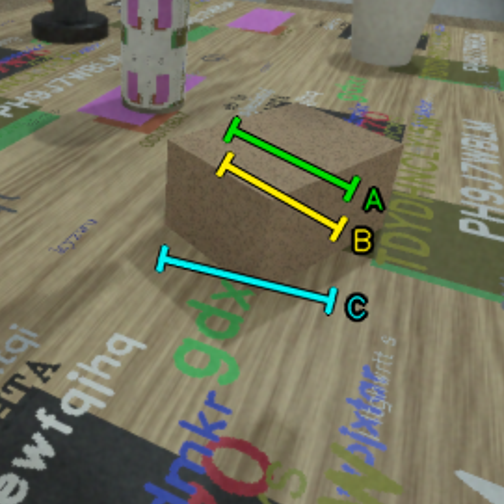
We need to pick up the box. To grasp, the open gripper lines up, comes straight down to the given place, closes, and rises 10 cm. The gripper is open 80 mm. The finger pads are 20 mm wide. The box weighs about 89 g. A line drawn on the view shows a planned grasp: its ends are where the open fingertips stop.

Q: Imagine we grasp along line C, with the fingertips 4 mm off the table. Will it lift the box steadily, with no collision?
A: No.
